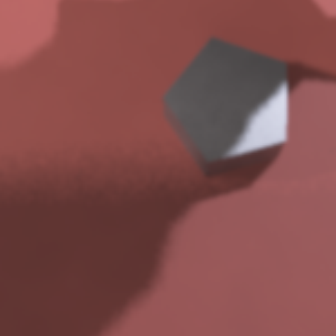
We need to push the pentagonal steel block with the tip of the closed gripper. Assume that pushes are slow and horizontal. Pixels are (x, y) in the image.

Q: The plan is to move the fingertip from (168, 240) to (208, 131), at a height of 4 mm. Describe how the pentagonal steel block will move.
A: It slides along with almost no turn.
